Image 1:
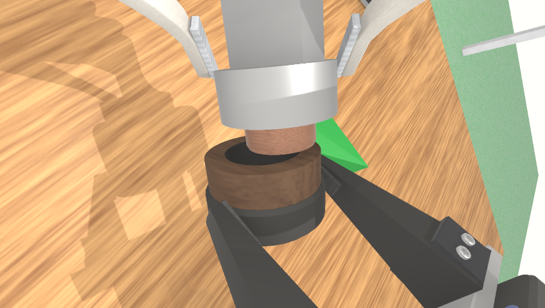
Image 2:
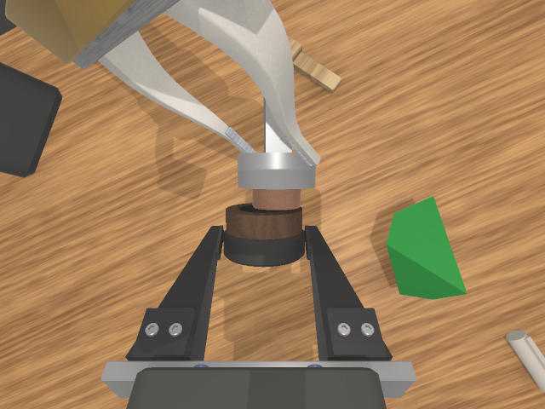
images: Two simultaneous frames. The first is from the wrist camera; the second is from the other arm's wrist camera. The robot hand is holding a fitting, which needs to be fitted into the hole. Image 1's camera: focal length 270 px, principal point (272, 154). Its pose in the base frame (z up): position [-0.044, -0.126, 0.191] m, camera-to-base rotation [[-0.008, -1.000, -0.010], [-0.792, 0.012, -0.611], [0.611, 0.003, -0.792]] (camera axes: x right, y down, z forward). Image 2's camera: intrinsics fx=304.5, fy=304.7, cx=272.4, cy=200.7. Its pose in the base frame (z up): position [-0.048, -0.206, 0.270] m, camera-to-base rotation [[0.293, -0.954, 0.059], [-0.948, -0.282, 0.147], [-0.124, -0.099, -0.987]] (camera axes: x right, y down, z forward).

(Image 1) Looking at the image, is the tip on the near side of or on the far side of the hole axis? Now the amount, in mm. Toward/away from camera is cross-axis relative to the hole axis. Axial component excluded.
Far side, 2 mm

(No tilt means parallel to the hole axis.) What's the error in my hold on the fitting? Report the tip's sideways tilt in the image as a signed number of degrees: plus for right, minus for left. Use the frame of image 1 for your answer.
2°

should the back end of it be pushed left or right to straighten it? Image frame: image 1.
right

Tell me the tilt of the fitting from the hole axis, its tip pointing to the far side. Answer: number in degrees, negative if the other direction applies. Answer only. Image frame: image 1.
-1
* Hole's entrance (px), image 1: (262, 150)
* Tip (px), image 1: (281, 143)
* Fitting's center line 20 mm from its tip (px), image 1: (276, 84)
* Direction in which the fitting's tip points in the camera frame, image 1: [0.09, 0.94, 0.33]
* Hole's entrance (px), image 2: (264, 208)
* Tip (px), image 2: (276, 207)
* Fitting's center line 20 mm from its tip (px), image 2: (276, 166)
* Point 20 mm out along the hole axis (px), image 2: (264, 168)
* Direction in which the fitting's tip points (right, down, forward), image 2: [0.00, 0.99, 0.11]
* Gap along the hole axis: 1 mm
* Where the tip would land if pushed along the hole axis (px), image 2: (276, 209)
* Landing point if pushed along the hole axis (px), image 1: (281, 146)

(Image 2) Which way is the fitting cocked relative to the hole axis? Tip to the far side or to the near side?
Near side
